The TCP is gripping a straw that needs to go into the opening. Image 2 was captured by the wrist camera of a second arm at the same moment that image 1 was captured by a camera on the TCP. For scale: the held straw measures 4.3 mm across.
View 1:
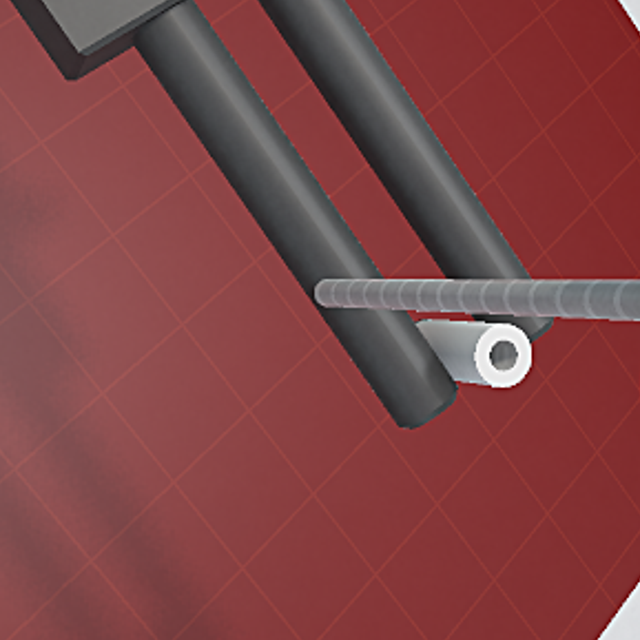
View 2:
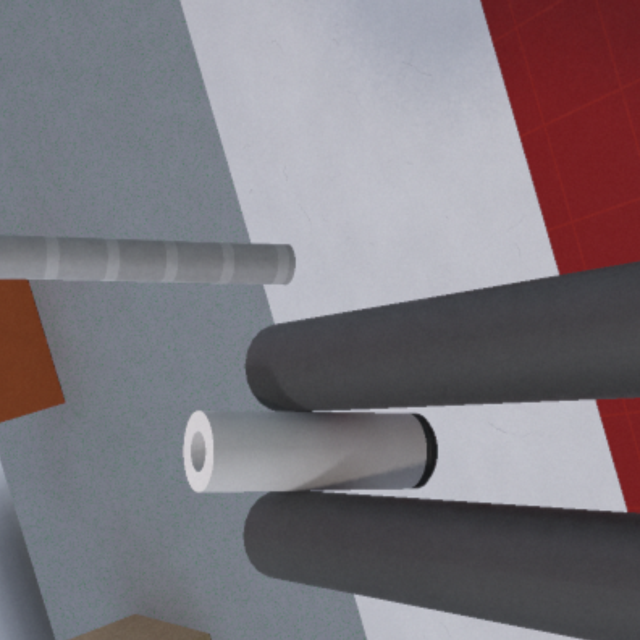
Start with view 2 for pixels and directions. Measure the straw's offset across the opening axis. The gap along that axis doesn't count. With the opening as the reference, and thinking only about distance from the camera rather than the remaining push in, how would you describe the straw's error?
Closer to the camera than the target
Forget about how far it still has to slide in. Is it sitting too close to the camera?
Yes
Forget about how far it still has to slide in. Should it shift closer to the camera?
No
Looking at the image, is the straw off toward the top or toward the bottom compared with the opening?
It's off toward the top of the image.
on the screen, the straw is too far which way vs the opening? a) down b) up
b
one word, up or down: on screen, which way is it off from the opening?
up
